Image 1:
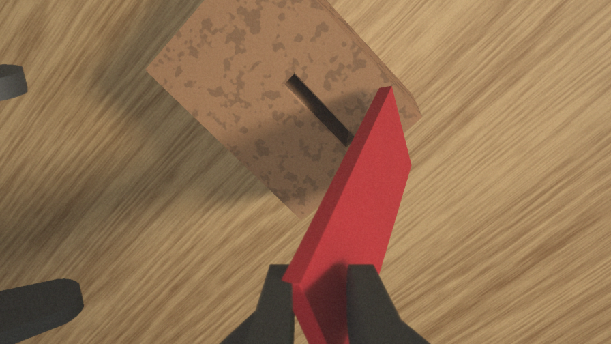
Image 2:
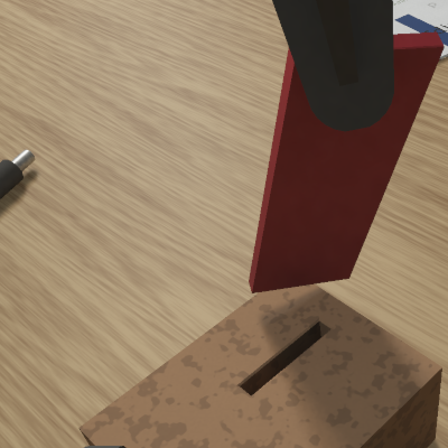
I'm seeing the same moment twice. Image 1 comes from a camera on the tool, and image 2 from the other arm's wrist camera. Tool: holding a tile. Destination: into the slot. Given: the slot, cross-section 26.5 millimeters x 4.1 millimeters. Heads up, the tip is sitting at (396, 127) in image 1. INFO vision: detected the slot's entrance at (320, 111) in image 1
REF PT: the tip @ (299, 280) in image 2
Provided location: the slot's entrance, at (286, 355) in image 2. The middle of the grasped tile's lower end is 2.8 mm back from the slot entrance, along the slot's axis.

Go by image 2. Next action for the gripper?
Swing the tile's tail end 12 degrees left and 15 degrees farther from the camera, pivoting on its tip. Roll it 29 degrees counterclockwise, as seen from its tail end. Move the tile 6 mm left and 22 mm closer to the camera. Then push it straight in.
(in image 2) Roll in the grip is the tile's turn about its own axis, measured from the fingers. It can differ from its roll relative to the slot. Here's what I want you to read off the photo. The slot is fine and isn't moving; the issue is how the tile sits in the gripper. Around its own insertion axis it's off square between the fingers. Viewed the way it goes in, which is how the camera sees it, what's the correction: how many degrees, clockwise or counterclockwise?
19 degrees clockwise
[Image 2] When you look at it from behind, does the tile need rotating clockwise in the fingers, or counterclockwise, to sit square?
clockwise
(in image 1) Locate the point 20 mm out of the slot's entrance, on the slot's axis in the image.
(313, 130)
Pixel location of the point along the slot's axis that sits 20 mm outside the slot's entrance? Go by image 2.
(276, 298)
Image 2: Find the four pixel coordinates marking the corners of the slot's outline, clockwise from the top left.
(239, 385), (319, 319), (331, 327), (251, 395)
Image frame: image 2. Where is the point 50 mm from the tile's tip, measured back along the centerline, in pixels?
(339, 144)
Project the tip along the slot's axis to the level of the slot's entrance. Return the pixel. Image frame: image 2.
(300, 288)
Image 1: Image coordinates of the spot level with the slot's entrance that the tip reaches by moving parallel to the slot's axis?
(395, 125)
